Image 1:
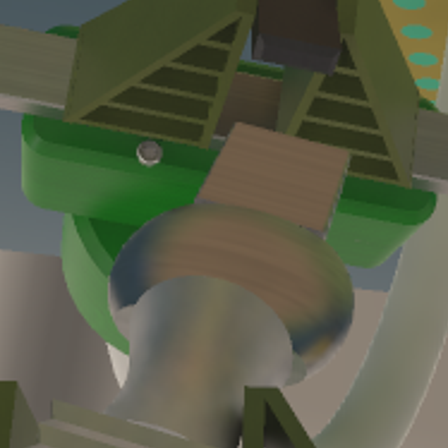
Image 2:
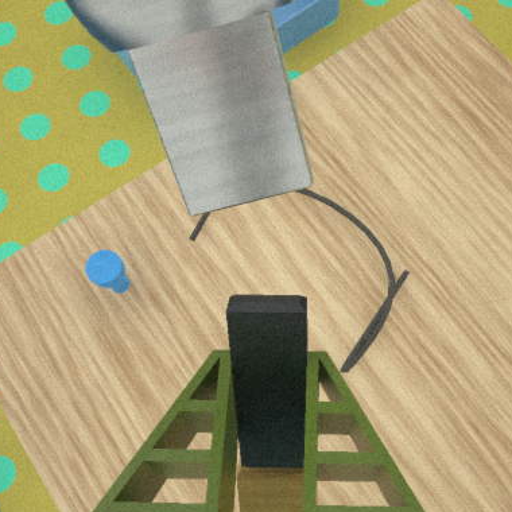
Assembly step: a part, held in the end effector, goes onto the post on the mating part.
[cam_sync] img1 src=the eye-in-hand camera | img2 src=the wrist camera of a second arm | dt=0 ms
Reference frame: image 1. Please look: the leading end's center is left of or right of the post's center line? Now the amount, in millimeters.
left, 2 mm

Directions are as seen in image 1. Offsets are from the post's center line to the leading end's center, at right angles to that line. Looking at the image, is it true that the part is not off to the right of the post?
Yes

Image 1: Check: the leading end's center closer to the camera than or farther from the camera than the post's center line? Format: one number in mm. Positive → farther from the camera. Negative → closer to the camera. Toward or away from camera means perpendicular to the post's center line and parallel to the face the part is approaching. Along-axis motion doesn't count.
4

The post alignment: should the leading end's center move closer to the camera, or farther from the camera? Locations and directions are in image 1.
closer

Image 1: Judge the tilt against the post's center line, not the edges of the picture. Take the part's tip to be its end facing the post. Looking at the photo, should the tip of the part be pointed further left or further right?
It should be pointed further left.

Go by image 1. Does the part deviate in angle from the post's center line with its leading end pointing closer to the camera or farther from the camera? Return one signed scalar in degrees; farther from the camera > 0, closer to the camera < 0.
6.2
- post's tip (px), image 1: (296, 58)
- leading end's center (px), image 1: (287, 162)
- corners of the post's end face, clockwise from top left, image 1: (264, 44), (332, 58), (328, 71), (260, 58)
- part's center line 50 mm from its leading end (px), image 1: (190, 391)
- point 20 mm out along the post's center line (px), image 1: (300, 133)
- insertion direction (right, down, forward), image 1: [0.04, -0.69, 0.72]
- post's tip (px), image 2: (266, 298)
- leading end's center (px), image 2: (252, 191)
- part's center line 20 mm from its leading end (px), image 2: (203, 33)
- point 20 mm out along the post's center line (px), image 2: (260, 178)
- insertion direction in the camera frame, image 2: [0.00, 0.82, 0.57]
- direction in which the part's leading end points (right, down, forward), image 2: [0.24, 0.82, 0.52]
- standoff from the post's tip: 20 mm
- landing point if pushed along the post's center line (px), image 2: (260, 315)
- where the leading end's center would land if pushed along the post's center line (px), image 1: (284, 85)

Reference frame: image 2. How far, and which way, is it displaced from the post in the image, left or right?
1 mm left

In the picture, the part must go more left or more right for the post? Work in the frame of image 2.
More right
